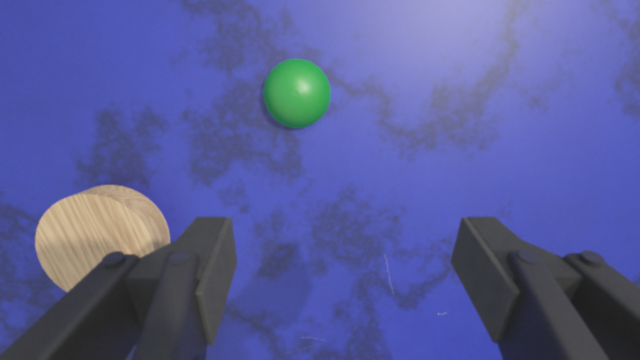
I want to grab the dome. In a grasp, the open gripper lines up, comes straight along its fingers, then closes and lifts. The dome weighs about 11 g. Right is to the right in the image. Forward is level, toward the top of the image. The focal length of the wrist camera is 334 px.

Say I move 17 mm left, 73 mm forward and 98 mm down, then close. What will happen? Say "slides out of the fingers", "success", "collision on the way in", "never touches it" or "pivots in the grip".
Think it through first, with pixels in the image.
Open fingertips: (236, 41) and (361, 42)
Their height above the table: 19 mm
Way in: clear.
Between the pads: nothing. They close 5 mm to the side of it.
Answer: never touches it

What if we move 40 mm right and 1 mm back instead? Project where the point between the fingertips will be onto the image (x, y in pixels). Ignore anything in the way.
(477, 240)

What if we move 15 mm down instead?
(341, 223)
